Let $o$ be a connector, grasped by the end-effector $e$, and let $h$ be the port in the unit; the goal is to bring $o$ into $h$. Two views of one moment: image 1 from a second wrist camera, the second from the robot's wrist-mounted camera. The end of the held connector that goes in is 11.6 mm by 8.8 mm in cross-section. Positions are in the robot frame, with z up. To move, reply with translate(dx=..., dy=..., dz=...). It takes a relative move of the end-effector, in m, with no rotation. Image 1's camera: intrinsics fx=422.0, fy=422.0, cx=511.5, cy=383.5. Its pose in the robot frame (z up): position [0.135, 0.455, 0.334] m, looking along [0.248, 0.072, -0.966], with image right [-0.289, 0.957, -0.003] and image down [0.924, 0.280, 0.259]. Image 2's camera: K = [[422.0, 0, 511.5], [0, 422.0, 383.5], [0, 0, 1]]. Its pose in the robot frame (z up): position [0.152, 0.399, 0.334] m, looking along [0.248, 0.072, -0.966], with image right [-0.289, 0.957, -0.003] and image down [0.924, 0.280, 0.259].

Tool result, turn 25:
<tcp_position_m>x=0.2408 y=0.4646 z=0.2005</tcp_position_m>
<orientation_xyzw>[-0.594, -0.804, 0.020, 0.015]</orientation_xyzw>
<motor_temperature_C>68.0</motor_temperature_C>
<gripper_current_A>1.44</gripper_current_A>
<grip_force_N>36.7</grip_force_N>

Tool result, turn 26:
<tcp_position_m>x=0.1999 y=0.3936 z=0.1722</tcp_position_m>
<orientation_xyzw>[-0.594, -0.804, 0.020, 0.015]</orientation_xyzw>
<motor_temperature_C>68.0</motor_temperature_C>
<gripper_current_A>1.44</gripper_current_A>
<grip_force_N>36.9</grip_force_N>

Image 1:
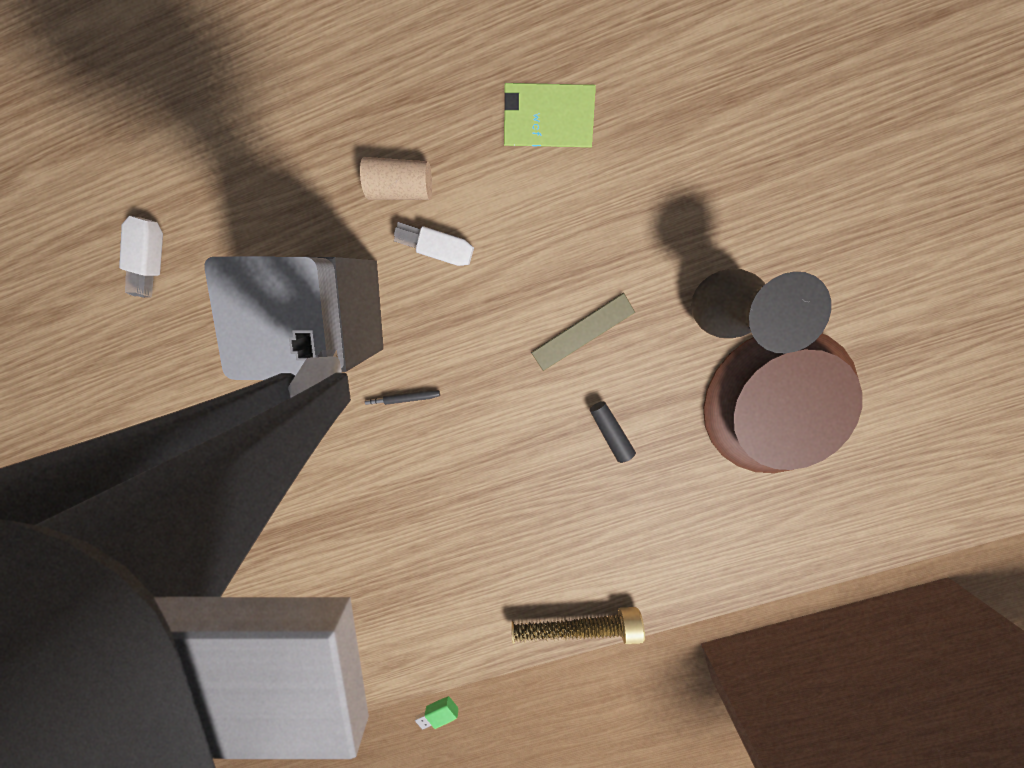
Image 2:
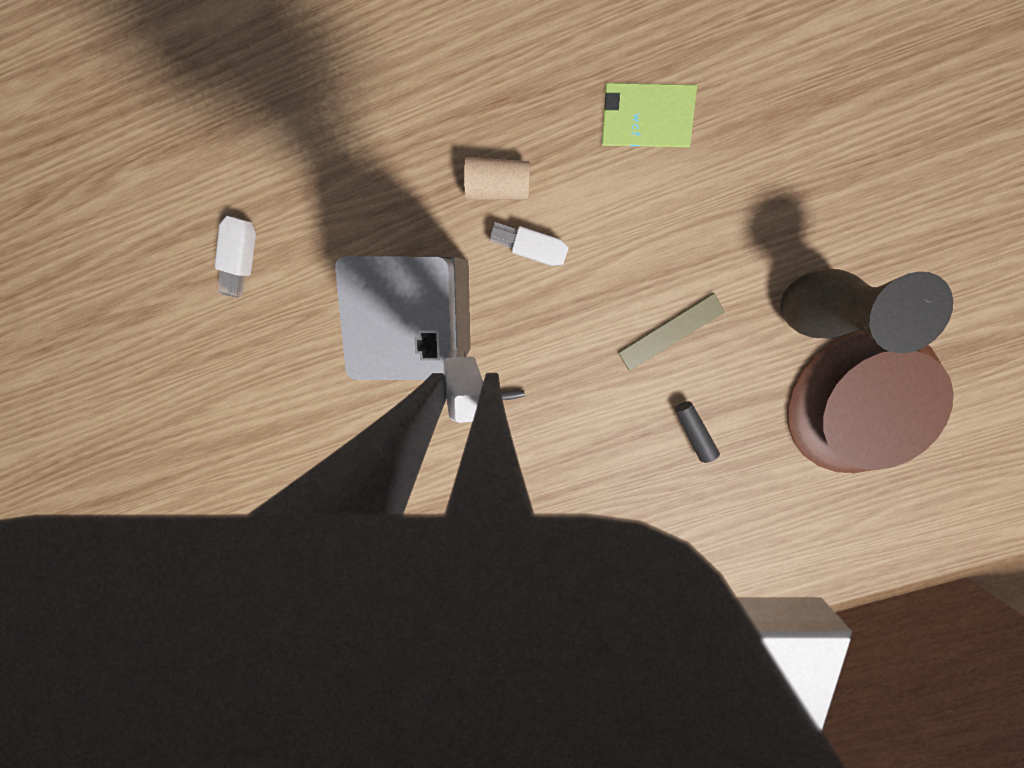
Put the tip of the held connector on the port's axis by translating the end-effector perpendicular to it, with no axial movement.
translate(dx=-0.0025, dy=-0.0147, dz=0.0000)
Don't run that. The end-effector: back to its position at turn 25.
translate(dx=0.0409, dy=0.0710, dz=0.0283)
